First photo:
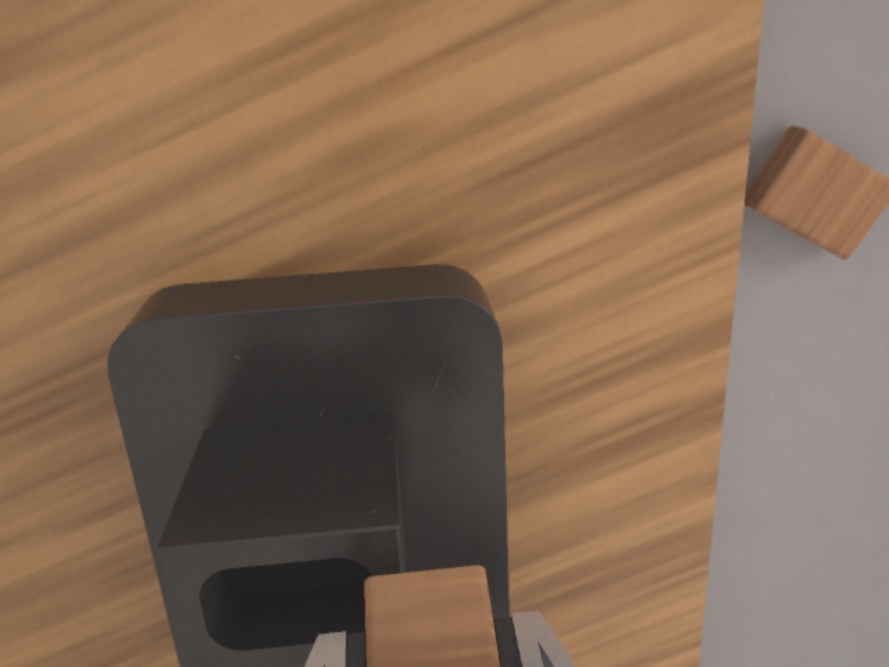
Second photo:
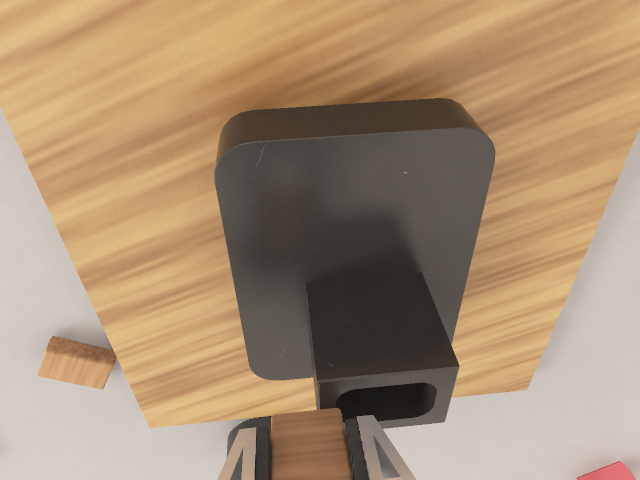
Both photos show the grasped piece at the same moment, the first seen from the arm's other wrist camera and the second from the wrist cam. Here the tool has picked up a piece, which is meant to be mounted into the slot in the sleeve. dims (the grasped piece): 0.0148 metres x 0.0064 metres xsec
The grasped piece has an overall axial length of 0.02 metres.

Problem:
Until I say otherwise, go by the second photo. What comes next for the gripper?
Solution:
Tilt the piece's tail end 18° away from the camera, pivoting on its leading end. Move the piece 17.3 mm right. Then push it straight in.

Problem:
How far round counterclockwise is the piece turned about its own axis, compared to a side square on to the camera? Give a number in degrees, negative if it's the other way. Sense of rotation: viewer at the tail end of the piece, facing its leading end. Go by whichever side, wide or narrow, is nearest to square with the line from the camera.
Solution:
0

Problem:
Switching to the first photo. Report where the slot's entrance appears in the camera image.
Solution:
(289, 605)

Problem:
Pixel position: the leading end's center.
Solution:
(425, 583)

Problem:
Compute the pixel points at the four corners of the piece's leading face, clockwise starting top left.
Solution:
(363, 575), (484, 562), (484, 591), (368, 603)

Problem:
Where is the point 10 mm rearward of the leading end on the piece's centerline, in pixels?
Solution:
(432, 661)

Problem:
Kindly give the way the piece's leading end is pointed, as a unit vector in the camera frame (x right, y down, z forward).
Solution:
[-0.10, -0.65, 0.75]

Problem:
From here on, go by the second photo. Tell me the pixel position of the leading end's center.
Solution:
(306, 422)

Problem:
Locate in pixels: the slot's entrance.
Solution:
(386, 404)

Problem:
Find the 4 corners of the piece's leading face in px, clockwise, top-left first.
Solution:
(270, 413), (340, 406), (341, 430), (273, 437)

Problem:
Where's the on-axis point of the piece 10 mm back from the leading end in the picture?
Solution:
(309, 458)

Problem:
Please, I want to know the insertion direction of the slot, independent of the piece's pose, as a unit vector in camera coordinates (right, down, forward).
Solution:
[-0.09, -0.62, 0.78]

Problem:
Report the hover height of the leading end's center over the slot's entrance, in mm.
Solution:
1.1 mm

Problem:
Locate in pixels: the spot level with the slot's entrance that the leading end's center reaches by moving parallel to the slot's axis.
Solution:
(306, 417)

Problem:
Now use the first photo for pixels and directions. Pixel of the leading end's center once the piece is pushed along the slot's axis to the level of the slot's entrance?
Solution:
(425, 577)
